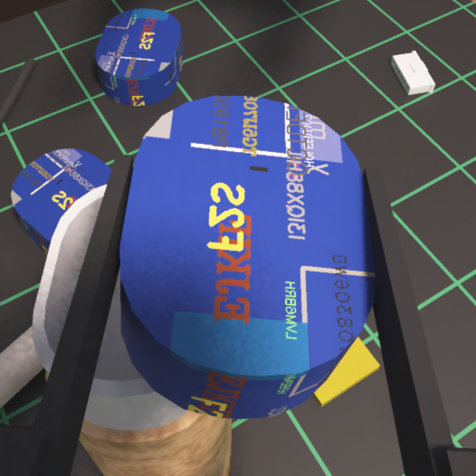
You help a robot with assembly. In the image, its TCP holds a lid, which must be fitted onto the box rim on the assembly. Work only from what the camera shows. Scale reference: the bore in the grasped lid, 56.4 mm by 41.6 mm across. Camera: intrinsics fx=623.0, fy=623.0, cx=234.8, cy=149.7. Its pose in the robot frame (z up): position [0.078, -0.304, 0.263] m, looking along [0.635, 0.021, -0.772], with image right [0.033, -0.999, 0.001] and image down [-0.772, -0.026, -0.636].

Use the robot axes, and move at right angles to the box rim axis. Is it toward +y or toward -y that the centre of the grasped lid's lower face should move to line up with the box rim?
+y
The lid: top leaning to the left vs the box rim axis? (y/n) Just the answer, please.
No
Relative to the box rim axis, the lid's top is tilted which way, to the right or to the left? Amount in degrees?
8° right
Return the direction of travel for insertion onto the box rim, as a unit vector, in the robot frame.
[0.00, 0.00, -1.00]
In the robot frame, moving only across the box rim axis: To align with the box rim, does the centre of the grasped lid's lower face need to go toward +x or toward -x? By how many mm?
4 mm +x
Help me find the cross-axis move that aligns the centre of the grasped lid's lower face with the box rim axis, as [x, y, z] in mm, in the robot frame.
[4.1, 24.4, 0.0]
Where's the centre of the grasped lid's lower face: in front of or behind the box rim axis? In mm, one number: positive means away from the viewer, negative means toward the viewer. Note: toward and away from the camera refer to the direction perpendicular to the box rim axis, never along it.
-9
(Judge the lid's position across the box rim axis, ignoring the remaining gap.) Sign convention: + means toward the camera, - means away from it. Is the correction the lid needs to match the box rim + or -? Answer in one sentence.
The correction is -.
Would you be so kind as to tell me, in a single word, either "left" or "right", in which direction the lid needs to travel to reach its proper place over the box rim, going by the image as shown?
left
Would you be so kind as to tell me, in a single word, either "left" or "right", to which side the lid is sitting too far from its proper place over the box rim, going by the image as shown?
right
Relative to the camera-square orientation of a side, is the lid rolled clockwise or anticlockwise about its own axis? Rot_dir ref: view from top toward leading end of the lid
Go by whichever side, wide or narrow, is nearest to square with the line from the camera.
Anticlockwise
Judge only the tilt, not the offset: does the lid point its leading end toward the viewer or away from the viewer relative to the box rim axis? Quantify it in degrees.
1° away
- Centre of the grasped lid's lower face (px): (234, 271)
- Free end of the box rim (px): (130, 275)
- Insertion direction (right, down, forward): [0.00, 0.64, 0.77]
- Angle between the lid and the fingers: 76°
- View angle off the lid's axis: 29°
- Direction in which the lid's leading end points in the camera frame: [-0.14, 0.63, 0.77]
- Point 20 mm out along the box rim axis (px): (117, 228)
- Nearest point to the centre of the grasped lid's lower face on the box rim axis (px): (123, 251)
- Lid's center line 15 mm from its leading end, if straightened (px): (234, 234)
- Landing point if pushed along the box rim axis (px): (234, 294)
